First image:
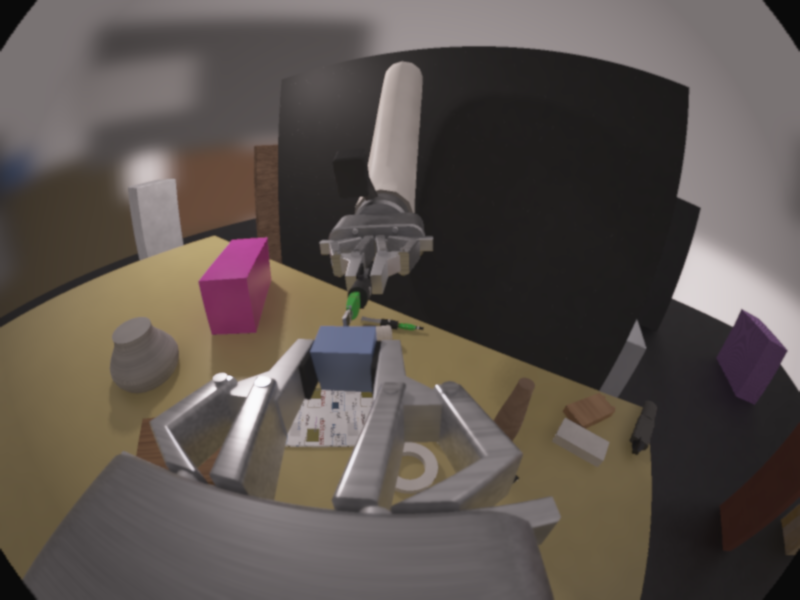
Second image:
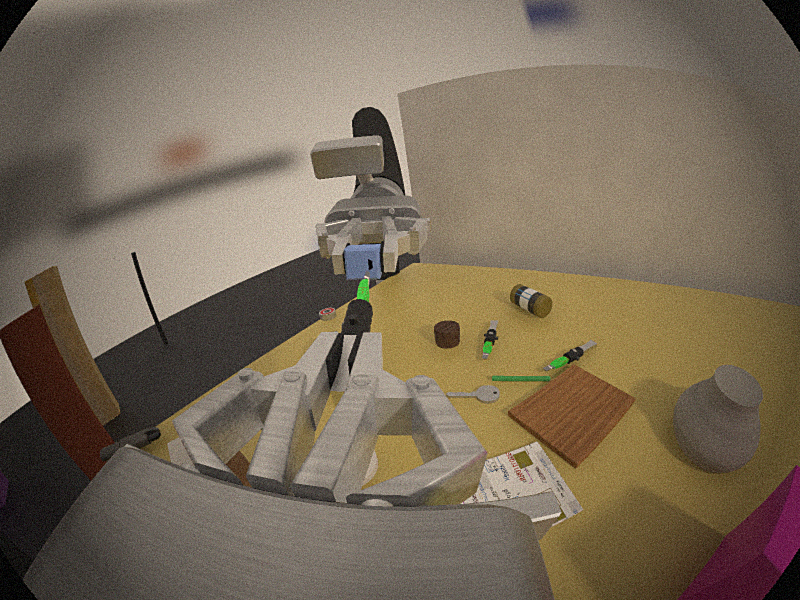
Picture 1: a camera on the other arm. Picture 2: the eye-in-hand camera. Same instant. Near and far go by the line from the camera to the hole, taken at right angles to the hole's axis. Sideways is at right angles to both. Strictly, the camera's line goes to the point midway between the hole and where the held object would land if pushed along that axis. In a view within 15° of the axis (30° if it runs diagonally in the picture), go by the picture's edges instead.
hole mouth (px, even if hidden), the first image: (338, 344)
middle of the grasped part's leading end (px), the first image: (344, 322)
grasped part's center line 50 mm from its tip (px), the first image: (361, 290)
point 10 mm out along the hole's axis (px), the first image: (342, 329)
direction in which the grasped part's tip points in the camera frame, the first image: [-0.03, 0.32, -0.95]
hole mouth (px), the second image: (370, 264)
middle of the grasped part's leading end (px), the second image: (368, 274)
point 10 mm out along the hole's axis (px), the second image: (368, 268)
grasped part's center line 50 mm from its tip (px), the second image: (355, 331)
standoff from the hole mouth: 17.1 mm
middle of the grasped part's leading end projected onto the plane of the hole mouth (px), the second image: (372, 267)
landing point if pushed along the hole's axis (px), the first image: (336, 348)
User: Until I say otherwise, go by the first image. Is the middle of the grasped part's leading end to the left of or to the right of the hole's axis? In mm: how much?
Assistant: left, 0.1 mm
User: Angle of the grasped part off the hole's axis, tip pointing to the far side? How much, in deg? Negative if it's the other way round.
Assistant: -12
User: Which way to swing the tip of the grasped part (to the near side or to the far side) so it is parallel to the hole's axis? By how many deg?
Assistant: far side, 12 deg
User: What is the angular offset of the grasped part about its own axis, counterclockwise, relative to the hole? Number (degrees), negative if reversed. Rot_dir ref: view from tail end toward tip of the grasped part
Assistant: -1
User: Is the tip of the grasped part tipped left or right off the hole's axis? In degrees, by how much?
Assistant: left, 4 deg
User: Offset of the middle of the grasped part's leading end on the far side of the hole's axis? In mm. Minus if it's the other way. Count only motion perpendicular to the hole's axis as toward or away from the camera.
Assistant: 2.2
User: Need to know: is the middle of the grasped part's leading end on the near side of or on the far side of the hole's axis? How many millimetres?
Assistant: far side, 2.2 mm
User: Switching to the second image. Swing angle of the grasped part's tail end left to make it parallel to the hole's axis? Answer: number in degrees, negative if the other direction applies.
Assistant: 1
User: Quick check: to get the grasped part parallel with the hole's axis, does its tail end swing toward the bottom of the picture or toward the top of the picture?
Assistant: up
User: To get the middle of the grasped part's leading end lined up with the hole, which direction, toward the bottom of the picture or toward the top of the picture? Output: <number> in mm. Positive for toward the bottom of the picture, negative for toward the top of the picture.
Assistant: -2.0
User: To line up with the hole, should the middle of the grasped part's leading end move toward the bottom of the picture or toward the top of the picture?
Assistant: up
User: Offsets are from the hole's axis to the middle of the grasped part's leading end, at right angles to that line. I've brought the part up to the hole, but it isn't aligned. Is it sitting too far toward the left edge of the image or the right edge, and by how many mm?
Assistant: The right edge, 1.0 mm
